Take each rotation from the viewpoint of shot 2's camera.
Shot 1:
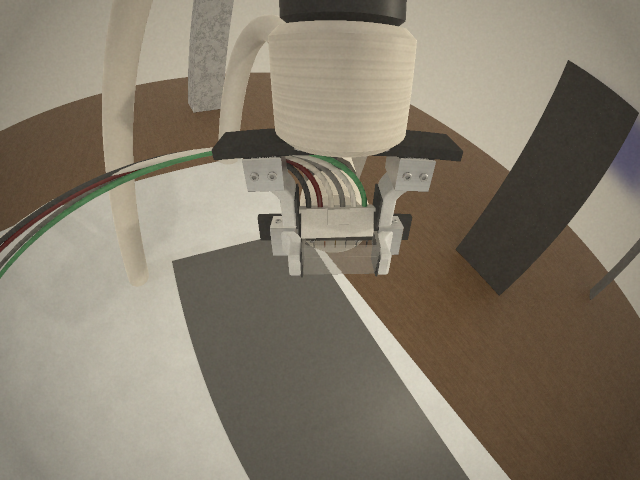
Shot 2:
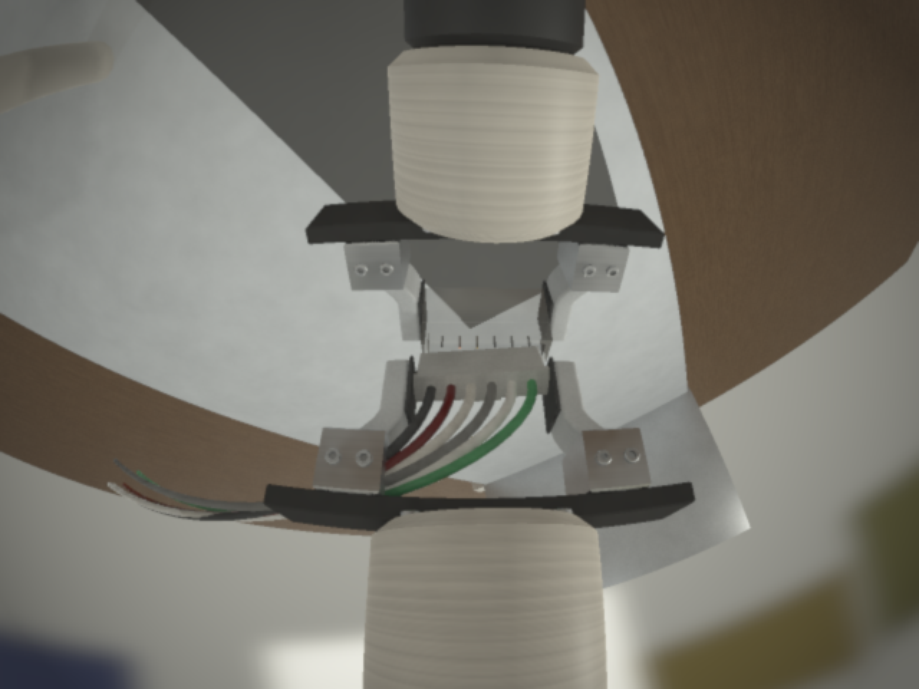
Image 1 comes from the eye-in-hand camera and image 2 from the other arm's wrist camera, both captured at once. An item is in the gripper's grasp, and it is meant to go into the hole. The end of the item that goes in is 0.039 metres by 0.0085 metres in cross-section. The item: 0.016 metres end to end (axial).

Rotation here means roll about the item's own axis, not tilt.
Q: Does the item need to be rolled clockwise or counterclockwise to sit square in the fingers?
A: Clockwise

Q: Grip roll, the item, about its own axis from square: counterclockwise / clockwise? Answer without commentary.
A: Counterclockwise

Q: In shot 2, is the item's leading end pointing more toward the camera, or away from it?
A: Away
